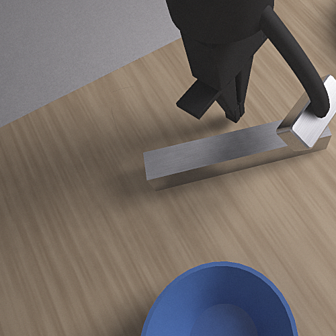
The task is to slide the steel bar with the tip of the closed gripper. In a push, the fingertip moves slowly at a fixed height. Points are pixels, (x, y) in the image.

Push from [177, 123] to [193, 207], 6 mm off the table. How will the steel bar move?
It slides, and turns counterclockwise by about 35° (seen from above).
